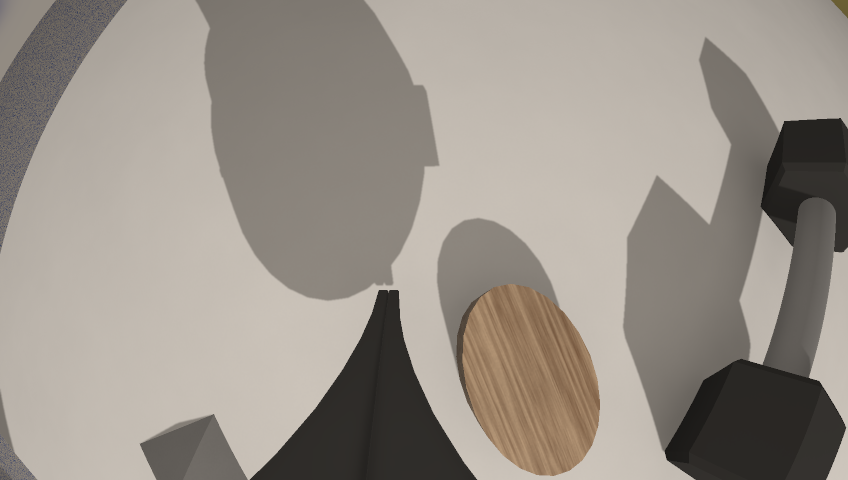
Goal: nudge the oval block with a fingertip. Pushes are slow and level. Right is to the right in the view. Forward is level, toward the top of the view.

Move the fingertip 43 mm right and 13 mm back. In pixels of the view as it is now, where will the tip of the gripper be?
(518, 338)

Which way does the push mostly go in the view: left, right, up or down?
right

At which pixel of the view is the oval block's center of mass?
(527, 381)

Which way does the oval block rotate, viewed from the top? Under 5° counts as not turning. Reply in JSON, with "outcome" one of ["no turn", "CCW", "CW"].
{"outcome": "CW"}
